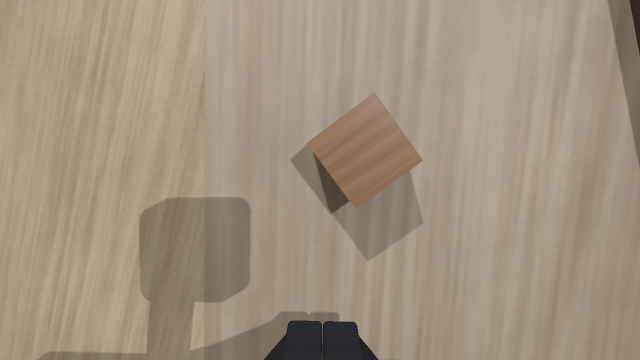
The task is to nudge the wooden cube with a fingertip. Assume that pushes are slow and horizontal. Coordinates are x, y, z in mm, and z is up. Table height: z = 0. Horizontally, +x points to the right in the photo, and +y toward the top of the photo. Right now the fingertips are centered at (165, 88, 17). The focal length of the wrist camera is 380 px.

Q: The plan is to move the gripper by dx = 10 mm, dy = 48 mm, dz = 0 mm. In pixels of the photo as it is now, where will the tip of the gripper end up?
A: (355, 187)

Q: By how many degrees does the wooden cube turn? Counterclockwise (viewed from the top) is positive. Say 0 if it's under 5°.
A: 0
